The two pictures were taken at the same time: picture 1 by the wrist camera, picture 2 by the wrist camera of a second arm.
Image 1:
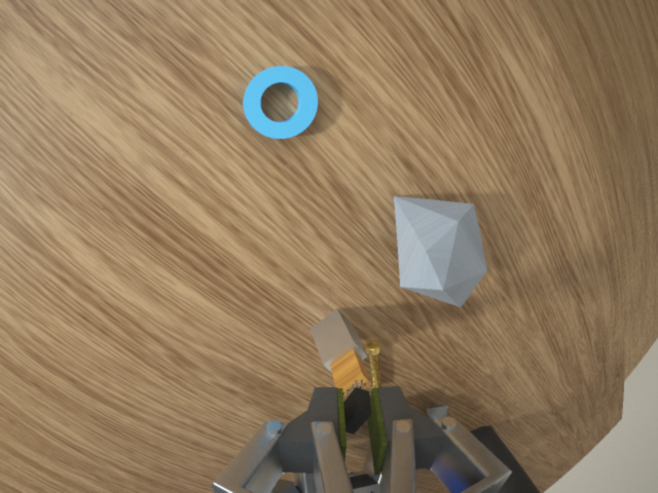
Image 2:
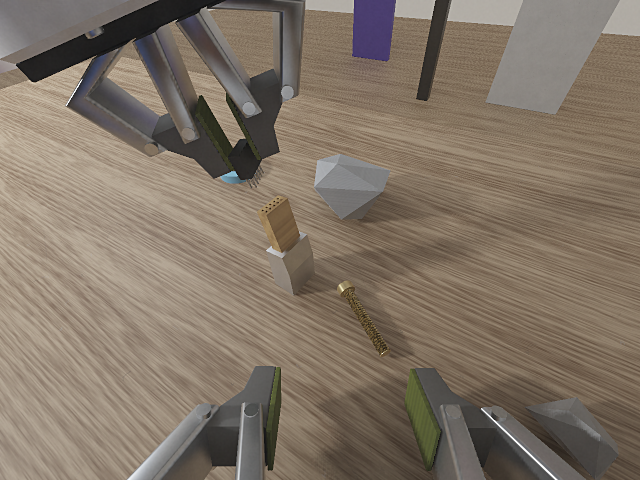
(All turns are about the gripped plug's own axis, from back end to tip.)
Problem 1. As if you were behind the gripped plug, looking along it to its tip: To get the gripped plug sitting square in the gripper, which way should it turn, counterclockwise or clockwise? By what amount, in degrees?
counterclockwise, 25°

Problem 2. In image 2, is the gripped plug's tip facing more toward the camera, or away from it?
away

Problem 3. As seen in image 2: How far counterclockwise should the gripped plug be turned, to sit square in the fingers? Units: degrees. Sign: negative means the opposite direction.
25

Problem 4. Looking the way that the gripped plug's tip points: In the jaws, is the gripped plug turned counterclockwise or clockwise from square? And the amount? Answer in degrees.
clockwise, 25°

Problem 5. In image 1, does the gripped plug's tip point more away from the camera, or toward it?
away
